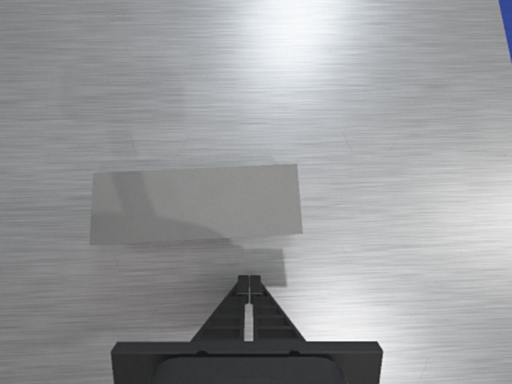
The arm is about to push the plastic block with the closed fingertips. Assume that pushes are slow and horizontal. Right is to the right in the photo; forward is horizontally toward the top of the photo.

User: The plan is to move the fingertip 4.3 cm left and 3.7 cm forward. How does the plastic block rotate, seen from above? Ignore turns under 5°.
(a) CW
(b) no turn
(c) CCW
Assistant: a

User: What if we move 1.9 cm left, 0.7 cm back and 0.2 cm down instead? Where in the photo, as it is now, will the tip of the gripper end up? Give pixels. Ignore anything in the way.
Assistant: [219, 289]
